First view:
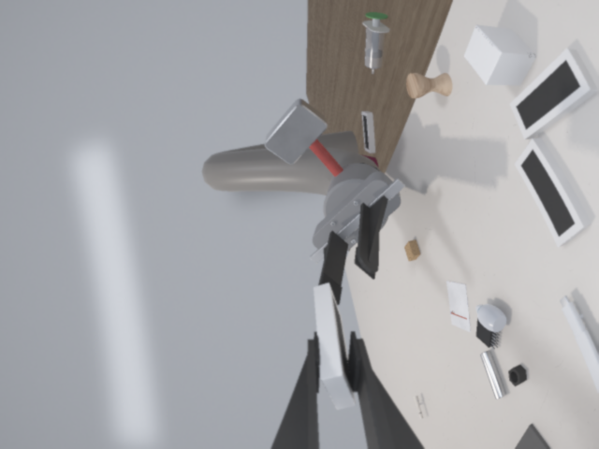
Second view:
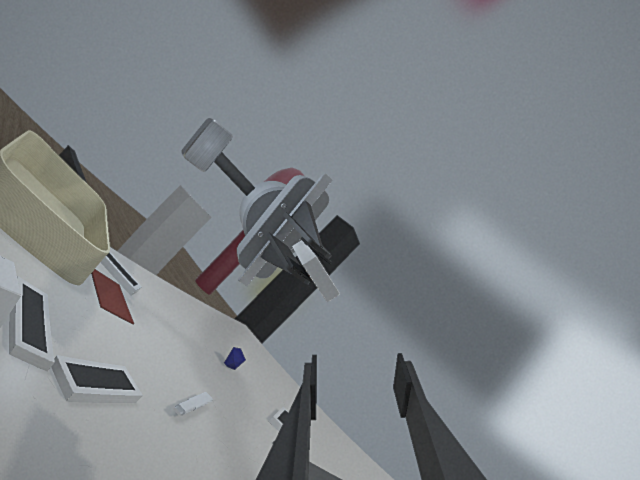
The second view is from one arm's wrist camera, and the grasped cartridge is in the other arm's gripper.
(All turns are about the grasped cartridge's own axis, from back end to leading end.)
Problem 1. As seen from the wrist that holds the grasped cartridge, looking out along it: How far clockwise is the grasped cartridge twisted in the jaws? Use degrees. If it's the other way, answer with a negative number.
-18.9
